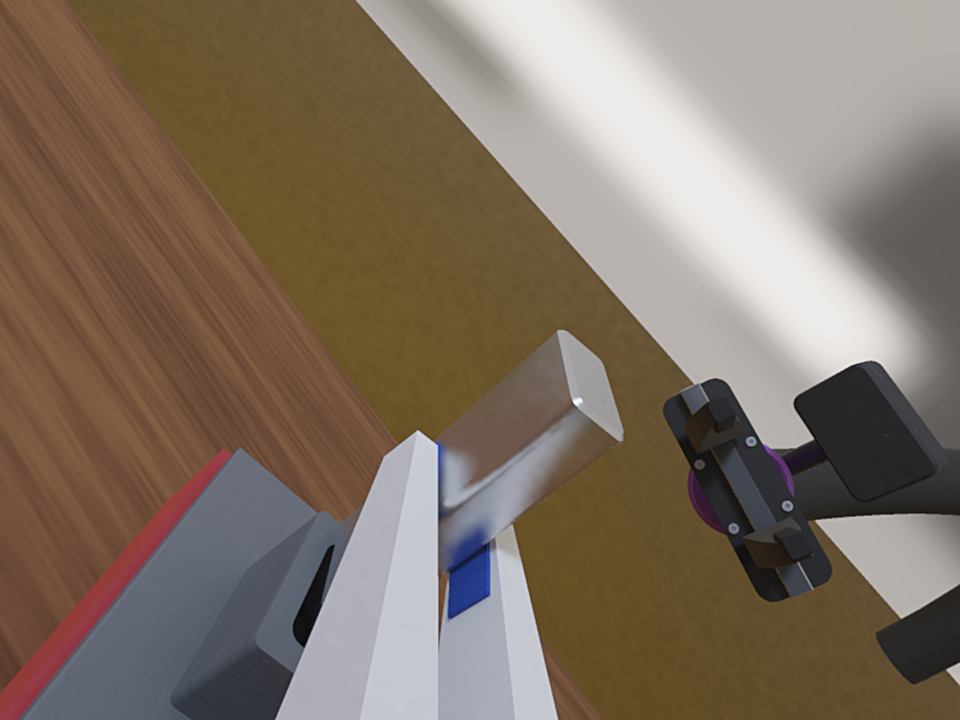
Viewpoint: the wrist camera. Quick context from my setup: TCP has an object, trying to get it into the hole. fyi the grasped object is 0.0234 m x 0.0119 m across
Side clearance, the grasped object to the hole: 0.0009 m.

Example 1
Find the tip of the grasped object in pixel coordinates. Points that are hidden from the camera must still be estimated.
(352,575)

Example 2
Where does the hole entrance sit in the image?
(337,603)

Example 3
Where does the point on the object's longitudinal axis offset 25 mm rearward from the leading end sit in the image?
(431,511)

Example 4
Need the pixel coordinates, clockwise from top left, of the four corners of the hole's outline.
(331,538), (378,577), (343,678), (287,634)

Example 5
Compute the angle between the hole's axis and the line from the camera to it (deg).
46 deg

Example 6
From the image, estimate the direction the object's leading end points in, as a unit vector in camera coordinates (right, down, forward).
[-0.68, 0.62, 0.39]

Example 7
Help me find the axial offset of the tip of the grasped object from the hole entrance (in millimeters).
3 mm

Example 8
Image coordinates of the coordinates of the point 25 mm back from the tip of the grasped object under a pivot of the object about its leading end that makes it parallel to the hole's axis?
(437,516)

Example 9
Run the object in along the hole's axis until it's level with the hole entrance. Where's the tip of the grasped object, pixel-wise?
(343,582)

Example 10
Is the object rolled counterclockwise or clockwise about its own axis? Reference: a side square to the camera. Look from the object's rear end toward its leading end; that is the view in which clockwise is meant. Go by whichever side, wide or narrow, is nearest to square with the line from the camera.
Counterclockwise

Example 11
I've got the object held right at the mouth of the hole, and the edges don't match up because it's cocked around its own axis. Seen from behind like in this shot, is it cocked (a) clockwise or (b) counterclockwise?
b

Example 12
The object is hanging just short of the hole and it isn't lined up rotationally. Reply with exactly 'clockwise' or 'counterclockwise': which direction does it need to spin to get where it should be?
clockwise

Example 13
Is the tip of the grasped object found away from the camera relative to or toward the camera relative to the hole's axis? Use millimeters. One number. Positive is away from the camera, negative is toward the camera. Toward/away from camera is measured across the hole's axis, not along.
+5

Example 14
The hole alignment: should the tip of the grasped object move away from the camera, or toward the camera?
Toward

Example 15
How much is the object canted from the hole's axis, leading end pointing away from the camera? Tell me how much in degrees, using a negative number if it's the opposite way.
+2

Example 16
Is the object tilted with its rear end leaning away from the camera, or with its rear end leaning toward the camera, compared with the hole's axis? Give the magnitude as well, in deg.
Toward, 2 deg

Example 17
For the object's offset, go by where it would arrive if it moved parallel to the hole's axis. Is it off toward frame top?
Yes

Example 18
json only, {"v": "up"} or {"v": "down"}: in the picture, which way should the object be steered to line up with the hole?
{"v": "down"}
